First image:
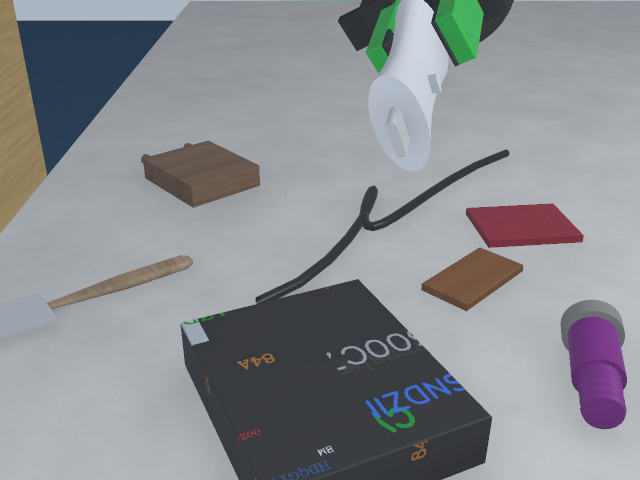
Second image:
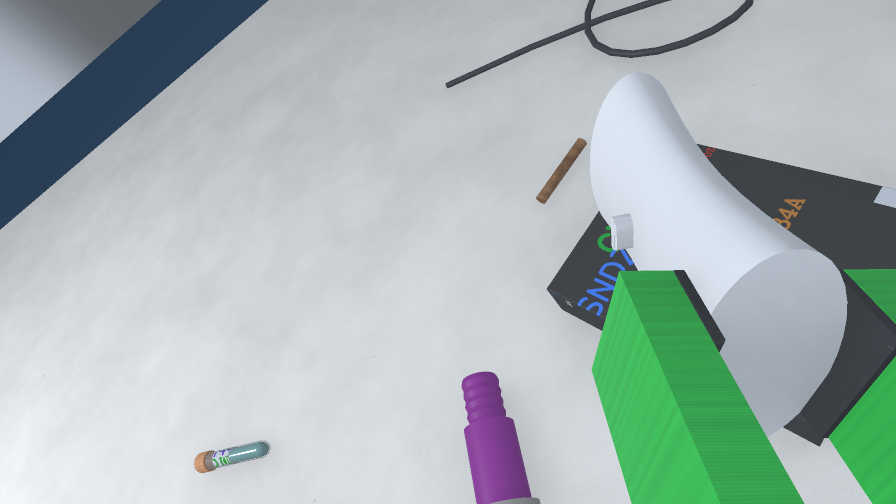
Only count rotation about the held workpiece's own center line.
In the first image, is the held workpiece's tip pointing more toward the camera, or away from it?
Toward
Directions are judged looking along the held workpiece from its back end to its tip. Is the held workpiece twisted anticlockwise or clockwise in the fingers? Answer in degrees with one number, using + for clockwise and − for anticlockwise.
-13
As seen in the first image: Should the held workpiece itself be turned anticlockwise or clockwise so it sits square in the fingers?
Anticlockwise
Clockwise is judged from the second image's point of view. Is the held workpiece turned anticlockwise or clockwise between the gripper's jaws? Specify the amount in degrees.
Anticlockwise, 13°
